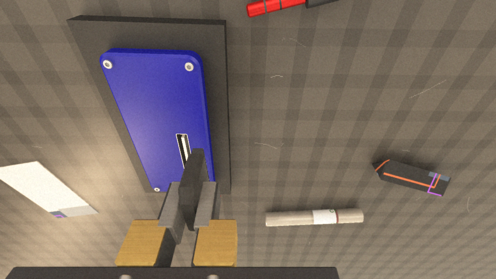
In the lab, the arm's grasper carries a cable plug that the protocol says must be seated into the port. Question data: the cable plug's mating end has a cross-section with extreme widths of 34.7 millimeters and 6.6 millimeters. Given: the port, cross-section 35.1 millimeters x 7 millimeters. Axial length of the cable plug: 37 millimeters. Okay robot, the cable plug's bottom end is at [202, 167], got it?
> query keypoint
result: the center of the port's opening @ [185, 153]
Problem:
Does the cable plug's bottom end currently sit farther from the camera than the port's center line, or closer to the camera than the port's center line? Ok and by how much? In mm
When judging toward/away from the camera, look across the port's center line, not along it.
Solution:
7 mm closer

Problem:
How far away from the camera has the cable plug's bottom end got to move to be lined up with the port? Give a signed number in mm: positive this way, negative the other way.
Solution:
7

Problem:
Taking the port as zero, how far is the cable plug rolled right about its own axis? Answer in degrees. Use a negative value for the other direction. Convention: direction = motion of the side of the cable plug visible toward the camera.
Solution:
-2
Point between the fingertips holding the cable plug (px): [196, 191]
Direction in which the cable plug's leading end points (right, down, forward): [0.00, -0.65, 0.76]
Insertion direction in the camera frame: [0.00, -0.65, 0.76]
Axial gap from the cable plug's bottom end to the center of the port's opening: 16 mm
